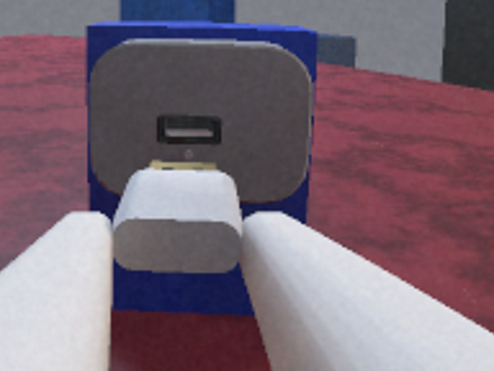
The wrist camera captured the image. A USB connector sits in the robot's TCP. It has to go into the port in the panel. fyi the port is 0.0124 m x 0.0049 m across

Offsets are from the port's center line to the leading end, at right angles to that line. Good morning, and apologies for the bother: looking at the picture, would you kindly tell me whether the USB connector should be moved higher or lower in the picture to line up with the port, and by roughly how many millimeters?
Higher, by 4 mm
